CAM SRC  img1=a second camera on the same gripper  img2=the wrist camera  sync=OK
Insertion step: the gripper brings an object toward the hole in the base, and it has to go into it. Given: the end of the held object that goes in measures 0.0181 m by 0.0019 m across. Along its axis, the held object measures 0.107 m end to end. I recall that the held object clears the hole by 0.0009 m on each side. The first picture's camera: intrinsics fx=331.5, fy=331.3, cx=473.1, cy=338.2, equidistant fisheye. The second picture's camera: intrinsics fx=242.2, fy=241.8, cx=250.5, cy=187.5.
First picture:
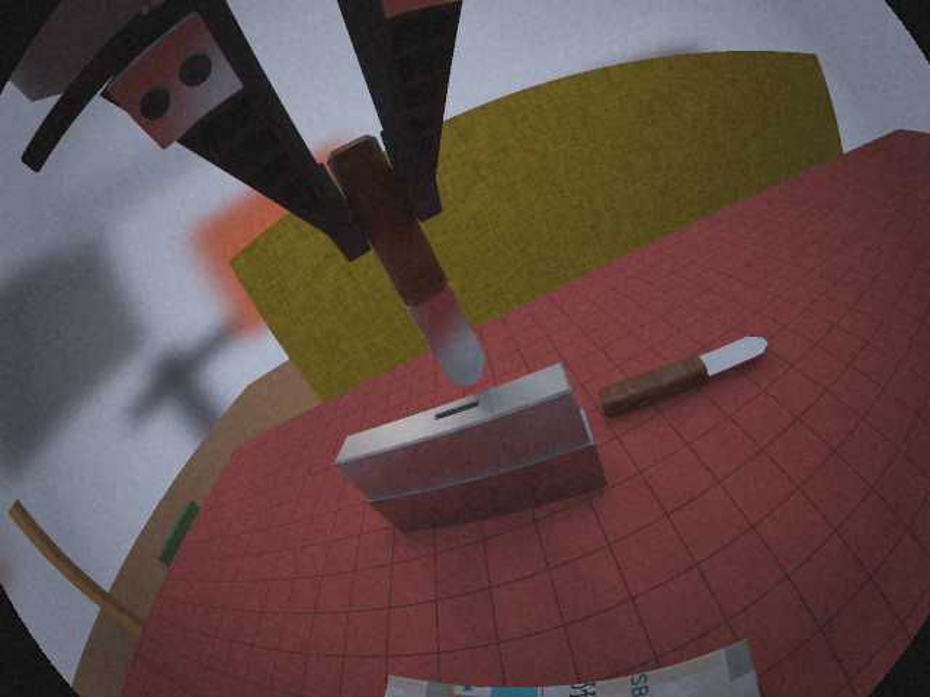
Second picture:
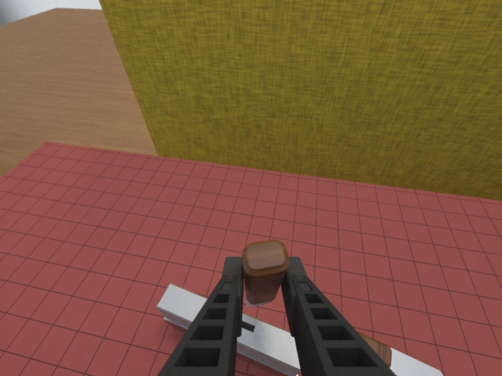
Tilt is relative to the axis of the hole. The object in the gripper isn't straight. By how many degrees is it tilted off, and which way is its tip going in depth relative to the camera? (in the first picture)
7.0°, tip away from the camera
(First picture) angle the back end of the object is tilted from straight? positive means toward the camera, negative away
+7.0°
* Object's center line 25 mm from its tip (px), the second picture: [259, 298]
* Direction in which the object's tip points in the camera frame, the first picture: [0.39, 0.77, 0.50]
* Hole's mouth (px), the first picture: [456, 410]
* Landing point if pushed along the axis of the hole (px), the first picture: [475, 381]
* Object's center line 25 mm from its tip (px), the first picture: [450, 337]
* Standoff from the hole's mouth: 0.3 mm
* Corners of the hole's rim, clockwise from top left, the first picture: [435, 414], [478, 399], [477, 405], [434, 419]
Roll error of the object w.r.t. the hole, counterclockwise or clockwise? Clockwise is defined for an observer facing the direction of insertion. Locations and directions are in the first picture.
Counterclockwise
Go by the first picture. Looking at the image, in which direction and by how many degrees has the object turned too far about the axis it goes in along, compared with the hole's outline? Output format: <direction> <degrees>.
counterclockwise 30.2
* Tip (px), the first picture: [474, 381]
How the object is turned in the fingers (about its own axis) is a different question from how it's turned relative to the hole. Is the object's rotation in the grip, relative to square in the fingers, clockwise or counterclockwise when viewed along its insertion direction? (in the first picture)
Counterclockwise
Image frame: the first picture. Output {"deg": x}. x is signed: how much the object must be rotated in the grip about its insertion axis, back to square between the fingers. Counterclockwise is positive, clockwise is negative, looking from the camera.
{"deg": -9.7}
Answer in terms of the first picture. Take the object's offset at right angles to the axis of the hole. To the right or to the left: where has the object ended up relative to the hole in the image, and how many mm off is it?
To the right, 13.2 mm
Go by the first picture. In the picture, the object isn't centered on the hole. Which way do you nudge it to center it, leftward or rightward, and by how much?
Leftward, 13.2 mm
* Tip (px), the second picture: [258, 305]
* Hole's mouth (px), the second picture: [240, 323]
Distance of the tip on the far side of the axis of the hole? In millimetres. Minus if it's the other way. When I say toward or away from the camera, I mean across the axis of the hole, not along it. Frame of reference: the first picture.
+11.8
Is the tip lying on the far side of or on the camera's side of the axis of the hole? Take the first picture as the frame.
Far side
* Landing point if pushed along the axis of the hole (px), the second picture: [258, 305]
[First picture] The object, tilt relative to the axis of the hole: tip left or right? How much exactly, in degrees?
0.4 deg left
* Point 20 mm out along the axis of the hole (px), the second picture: [239, 315]
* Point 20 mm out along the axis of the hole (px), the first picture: [431, 372]
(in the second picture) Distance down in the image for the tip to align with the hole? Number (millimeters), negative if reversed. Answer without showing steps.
+12.1
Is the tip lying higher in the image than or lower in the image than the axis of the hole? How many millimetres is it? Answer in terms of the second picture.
12.1 mm higher
